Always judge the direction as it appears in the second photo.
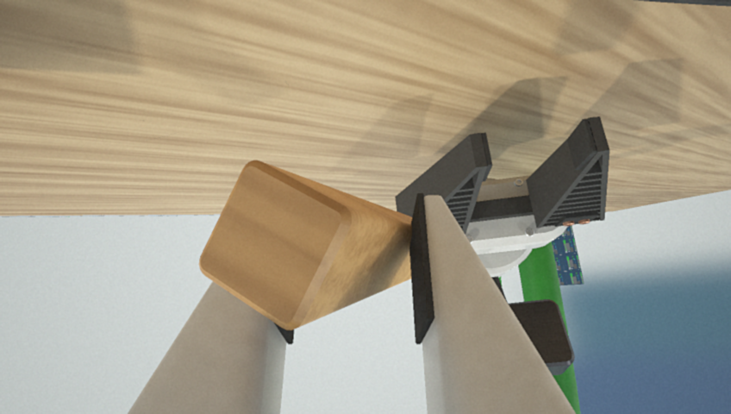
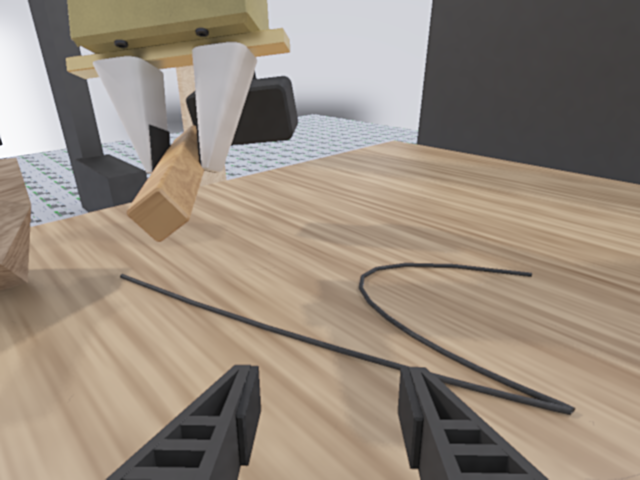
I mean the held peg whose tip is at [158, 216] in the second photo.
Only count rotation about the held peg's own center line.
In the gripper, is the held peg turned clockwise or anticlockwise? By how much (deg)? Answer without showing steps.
Anticlockwise, 28 degrees
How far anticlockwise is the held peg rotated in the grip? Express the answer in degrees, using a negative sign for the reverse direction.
+28
